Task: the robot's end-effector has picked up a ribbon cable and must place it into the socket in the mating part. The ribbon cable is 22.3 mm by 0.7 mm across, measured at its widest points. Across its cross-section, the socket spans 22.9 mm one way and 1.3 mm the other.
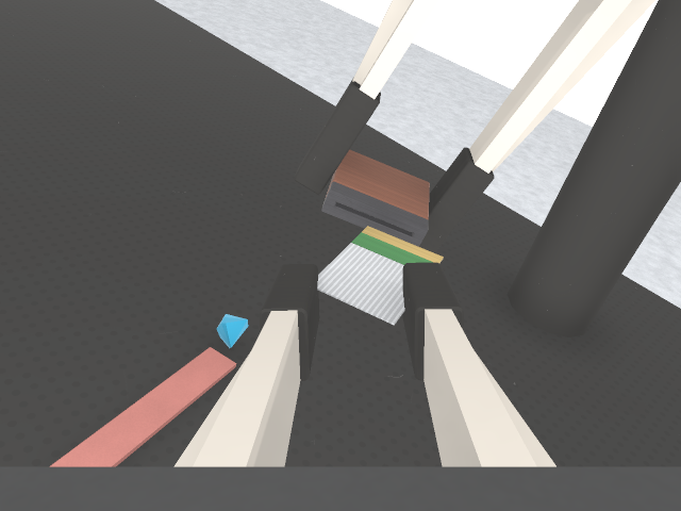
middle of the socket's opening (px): (374, 220)
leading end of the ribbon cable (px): (404, 242)
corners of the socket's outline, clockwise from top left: (336, 202), (413, 233), (411, 237), (335, 206)
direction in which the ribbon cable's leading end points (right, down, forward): [0.47, -0.46, 0.75]
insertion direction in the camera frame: [0.14, -0.55, 0.82]
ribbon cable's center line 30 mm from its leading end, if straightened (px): (397, 313)
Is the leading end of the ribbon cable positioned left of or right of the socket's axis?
right
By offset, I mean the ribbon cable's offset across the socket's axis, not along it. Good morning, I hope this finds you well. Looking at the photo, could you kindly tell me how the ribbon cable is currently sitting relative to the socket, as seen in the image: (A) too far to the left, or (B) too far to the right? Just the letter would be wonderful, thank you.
B
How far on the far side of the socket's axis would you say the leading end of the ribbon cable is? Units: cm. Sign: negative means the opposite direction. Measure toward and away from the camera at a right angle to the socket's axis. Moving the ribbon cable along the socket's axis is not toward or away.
0.27
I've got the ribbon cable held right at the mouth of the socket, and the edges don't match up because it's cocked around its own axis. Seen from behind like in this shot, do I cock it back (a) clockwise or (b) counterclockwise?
a
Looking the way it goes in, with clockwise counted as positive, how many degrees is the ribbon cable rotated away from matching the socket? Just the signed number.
-12
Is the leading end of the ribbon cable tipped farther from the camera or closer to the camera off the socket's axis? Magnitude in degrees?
farther, 1°
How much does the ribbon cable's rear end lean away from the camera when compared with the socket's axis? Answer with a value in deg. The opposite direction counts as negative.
-1
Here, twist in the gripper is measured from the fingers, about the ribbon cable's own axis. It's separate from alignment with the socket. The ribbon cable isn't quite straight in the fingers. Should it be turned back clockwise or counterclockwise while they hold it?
It should be turned back counterclockwise, 11 degrees.
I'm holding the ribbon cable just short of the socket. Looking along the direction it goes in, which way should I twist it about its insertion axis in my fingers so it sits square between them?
Counterclockwise
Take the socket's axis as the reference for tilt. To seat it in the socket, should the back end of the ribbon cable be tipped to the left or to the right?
right
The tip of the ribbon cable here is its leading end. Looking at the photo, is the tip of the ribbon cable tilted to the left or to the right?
To the right.
